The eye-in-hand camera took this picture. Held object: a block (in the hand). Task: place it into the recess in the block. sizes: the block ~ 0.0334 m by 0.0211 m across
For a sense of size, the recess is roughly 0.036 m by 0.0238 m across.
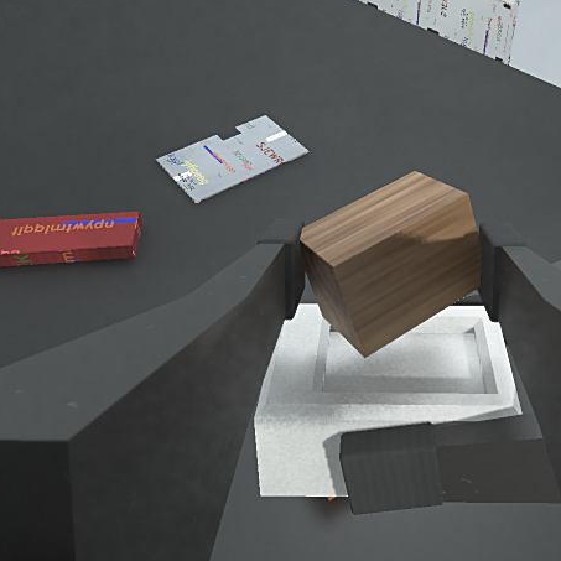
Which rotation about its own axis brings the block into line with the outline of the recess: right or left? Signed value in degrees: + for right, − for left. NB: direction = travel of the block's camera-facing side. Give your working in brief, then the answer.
Across its leading end, its midline runs from (342, 336) to (462, 265)
Matched to the recess, that would run from (335, 315) to (476, 283)
So it's rolled about 31° right
So: -31
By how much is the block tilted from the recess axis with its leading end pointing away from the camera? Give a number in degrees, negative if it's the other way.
1
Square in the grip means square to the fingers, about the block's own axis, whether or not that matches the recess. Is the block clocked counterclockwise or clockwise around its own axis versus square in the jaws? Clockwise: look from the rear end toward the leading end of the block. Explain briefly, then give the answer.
Across its leading end, its midline runs from (342, 336) to (462, 265)
Square in the fingers, that would run from (335, 315) to (476, 283)
So it's rolled about 31° counterclockwise
So: counterclockwise
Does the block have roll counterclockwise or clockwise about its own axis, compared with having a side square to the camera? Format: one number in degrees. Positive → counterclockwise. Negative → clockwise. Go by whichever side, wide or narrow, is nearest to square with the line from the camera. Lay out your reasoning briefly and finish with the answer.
Across its leading end, its midline runs from (342, 336) to (462, 265)
Square to the camera, that would run from (335, 321) to (474, 277)
So it's rolled about 22° counterclockwise
So: 22
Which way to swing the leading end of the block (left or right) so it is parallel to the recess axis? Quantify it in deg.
left, 16°
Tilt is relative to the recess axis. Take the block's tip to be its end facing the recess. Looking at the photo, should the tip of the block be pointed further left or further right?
It should be pointed further left.
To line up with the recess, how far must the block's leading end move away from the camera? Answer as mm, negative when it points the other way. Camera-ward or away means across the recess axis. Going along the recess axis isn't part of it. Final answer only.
-2.6
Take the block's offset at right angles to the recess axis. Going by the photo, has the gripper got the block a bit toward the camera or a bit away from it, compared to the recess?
A bit away from the camera, 2.6 mm.
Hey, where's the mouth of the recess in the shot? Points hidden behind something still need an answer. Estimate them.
(403, 351)
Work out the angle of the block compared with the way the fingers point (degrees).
75°
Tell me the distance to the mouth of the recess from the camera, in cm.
16.3 cm
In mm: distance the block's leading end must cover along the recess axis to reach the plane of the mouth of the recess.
12.5 mm
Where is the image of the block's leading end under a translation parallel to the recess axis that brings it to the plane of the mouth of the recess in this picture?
(403, 344)
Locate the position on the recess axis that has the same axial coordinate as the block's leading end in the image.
(404, 306)
